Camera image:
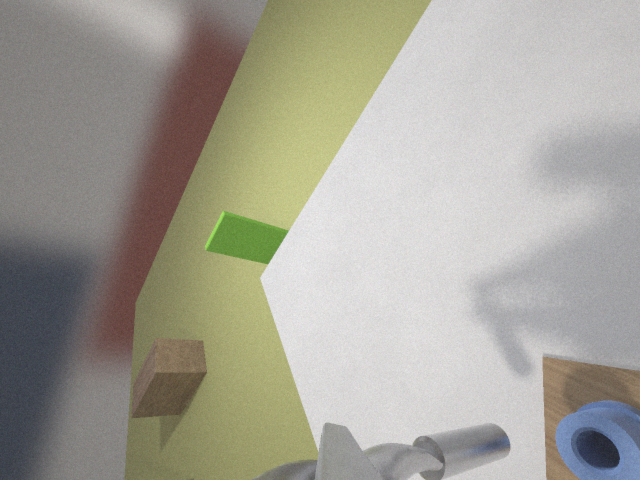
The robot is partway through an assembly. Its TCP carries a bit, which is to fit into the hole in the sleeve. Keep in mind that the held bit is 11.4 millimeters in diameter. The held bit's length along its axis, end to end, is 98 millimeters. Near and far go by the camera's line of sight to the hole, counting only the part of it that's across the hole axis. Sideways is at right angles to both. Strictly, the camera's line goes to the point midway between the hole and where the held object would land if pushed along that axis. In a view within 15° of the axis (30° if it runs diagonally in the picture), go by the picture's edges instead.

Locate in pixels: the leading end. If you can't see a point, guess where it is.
[495, 440]

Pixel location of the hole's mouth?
[596, 450]

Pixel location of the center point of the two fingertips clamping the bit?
[327, 463]

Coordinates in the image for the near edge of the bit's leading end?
[505, 436]

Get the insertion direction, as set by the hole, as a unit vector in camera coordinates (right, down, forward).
[0.78, 0.24, 0.58]

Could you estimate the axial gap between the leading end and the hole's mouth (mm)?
20.7

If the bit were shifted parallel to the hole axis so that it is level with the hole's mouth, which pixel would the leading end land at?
[518, 433]

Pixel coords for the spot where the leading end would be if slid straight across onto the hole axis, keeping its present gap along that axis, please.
[577, 459]

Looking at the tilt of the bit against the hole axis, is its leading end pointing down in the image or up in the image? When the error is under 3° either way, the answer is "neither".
neither

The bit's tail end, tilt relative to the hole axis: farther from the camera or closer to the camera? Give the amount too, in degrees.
0.0°

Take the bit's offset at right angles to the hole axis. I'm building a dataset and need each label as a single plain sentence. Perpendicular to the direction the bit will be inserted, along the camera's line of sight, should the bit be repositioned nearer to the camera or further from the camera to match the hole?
It should be repositioned nearer to the camera.

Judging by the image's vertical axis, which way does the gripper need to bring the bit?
Down

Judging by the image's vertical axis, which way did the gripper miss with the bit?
Up
